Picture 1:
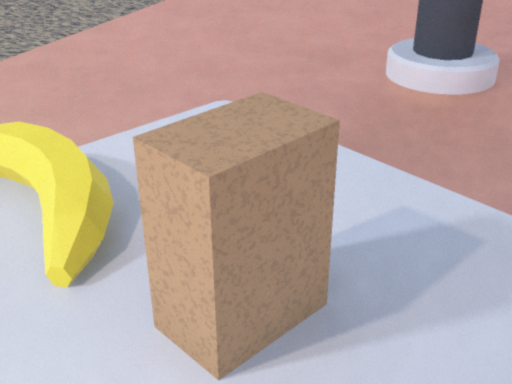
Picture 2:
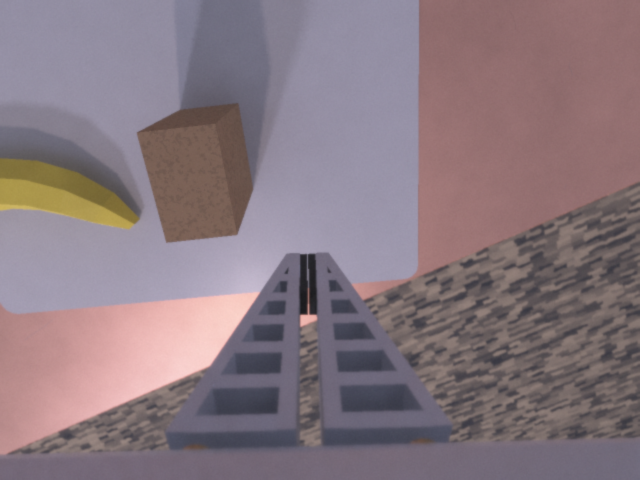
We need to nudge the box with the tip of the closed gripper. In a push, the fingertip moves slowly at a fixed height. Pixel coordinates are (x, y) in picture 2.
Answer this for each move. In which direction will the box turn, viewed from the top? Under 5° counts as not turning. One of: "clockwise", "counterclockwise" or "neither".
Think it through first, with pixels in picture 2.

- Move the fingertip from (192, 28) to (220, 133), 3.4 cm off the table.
Center of mass: (205, 166)
Looking along the push, its line passes 1.2 cm left of the center of mass.
Pushing on the left turns it clockwise.
Answer: clockwise
